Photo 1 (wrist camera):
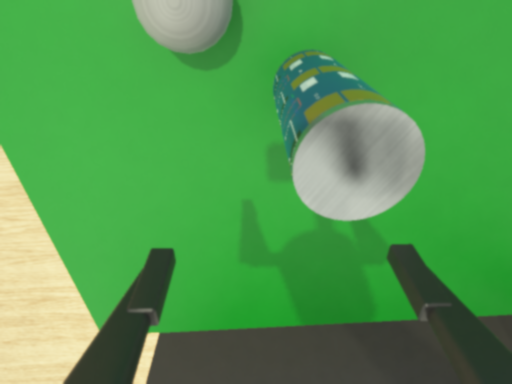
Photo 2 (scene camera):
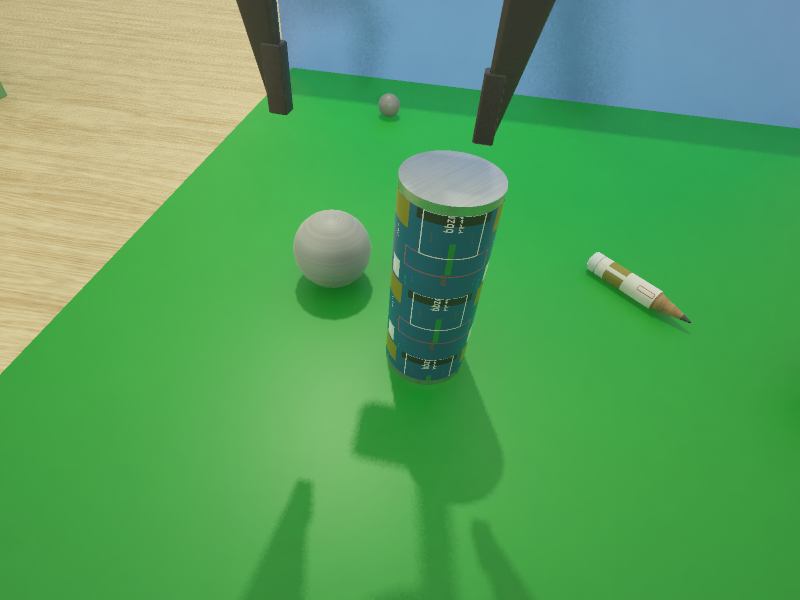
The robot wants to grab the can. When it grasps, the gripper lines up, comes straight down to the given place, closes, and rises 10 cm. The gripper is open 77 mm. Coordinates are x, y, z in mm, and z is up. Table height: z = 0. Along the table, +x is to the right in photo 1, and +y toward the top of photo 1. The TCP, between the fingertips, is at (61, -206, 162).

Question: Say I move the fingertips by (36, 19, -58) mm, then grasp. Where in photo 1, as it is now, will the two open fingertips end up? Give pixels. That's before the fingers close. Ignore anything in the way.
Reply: (268, 142) and (426, 139)

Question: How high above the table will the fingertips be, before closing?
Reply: 104 mm

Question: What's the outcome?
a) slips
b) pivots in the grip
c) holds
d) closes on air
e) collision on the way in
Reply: c
